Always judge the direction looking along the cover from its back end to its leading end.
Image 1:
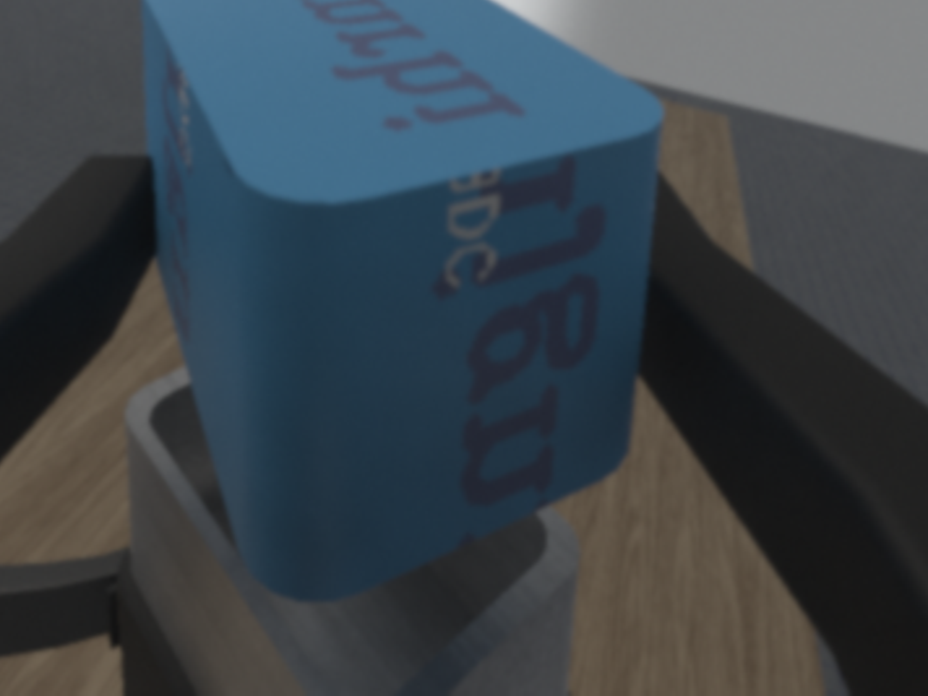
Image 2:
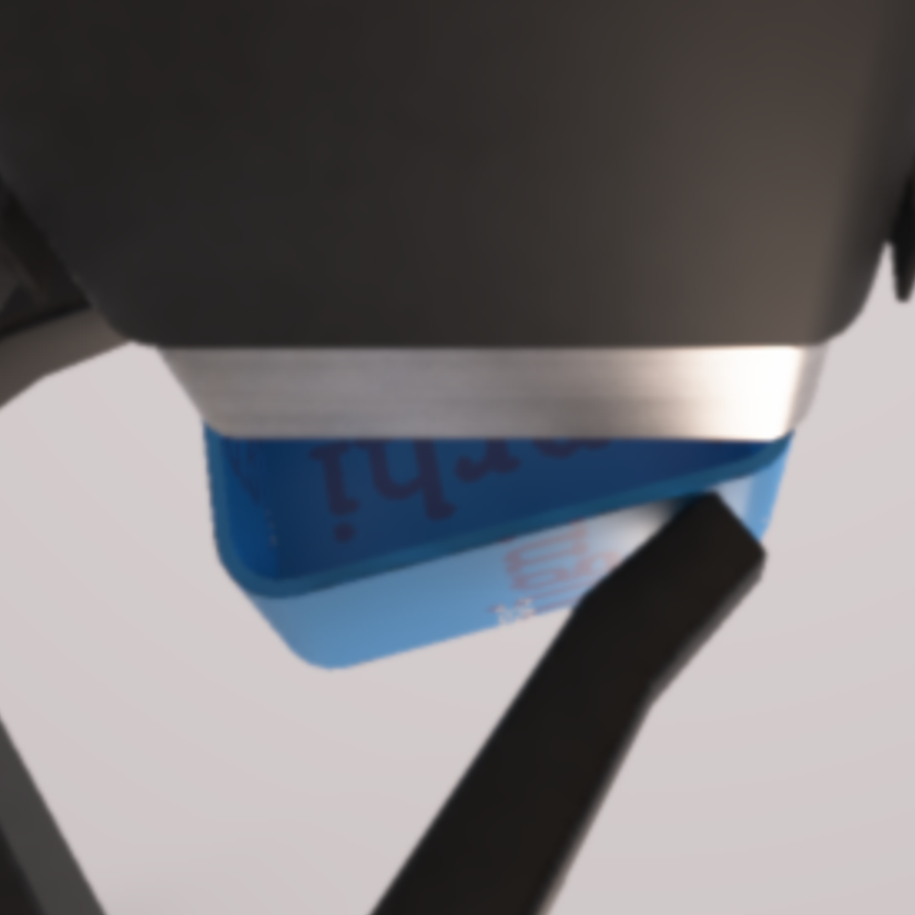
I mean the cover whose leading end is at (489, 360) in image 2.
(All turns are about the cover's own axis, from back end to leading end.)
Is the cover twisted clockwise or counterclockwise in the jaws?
Counterclockwise

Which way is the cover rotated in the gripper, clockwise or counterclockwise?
Counterclockwise
